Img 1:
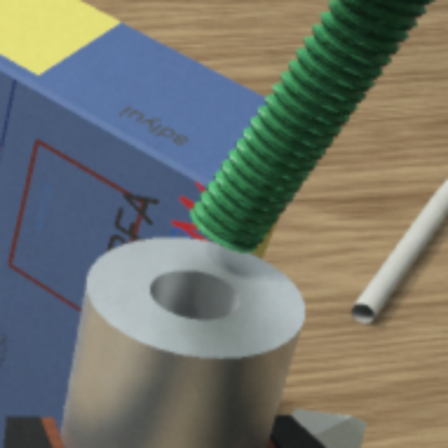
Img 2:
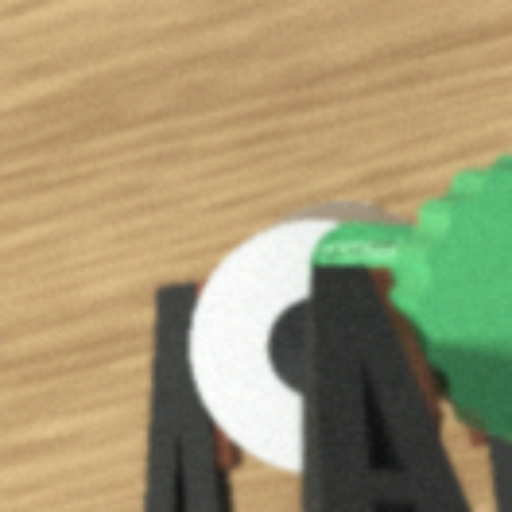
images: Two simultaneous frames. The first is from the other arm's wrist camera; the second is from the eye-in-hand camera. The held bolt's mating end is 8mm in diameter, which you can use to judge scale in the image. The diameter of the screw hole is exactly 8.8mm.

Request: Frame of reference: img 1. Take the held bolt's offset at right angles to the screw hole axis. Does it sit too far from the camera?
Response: Yes.
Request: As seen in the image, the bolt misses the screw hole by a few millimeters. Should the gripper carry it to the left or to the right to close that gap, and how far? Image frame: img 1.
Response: To the left, 1.3 mm
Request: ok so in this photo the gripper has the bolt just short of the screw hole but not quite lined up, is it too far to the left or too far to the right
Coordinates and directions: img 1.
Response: too far to the right
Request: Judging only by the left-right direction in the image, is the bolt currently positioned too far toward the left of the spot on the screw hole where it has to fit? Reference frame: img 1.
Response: No
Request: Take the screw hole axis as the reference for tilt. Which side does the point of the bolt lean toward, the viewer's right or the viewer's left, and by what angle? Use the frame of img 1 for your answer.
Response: The viewer's left, 20°
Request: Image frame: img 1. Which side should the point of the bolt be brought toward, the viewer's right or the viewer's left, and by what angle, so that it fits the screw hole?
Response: The viewer's right, 20°
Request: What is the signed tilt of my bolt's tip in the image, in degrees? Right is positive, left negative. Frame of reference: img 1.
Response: -20°
